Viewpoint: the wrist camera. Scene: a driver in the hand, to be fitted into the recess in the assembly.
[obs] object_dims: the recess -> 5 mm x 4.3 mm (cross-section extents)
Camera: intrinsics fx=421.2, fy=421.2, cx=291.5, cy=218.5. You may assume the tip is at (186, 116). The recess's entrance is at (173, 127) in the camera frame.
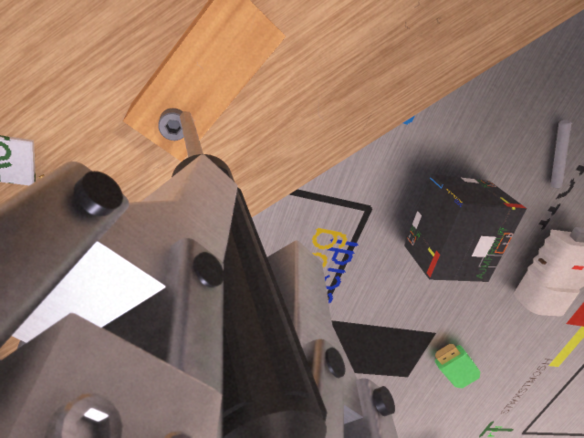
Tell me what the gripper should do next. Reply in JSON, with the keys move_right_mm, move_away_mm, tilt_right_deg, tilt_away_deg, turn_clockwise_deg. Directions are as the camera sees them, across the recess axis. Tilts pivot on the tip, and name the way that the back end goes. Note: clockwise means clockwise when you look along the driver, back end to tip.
{"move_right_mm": -3.6, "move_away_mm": 6.5, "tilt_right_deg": -7, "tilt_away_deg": -2, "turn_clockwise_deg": 3}

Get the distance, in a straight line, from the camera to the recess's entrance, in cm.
15.2 cm

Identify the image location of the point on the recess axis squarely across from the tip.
(172, 133)

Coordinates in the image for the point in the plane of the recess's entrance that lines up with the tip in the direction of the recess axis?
(186, 110)
